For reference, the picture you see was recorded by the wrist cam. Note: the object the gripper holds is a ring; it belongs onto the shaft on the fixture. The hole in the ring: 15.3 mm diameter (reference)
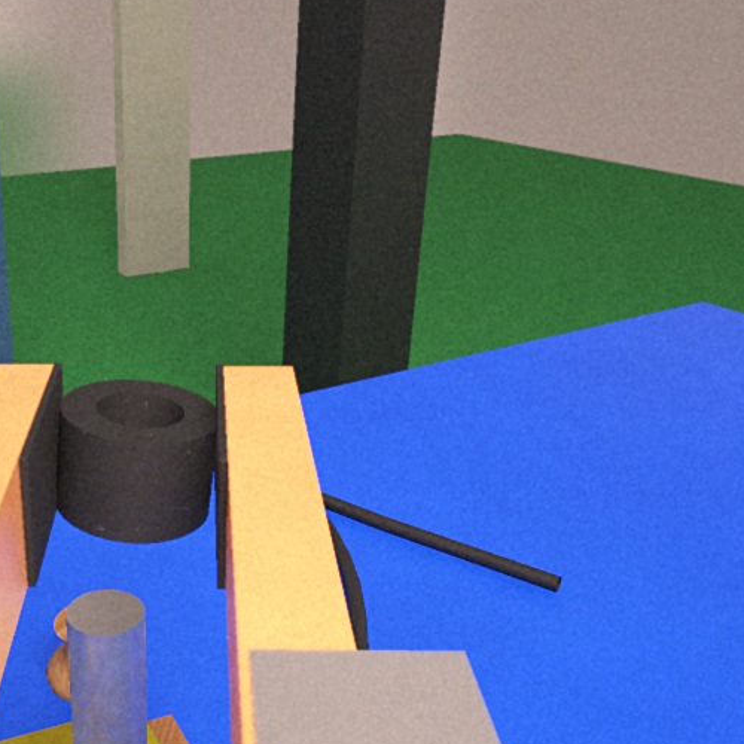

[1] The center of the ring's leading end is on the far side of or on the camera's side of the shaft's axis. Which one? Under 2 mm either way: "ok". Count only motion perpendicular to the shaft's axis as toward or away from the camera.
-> far side
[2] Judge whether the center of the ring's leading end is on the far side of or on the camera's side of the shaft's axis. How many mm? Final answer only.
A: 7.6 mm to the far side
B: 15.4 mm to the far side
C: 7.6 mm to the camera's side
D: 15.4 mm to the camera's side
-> A
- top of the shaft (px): [105, 611]
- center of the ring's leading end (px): [132, 504]
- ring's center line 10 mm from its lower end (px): [136, 454]
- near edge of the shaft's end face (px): [105, 635]
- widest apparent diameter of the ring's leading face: 154 px
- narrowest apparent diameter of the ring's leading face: 74 px
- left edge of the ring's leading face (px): [55, 500]
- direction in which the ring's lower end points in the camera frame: [-0.10, 0.91, 0.40]
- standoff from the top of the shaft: 17.4 mm
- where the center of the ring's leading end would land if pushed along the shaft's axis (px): [134, 586]
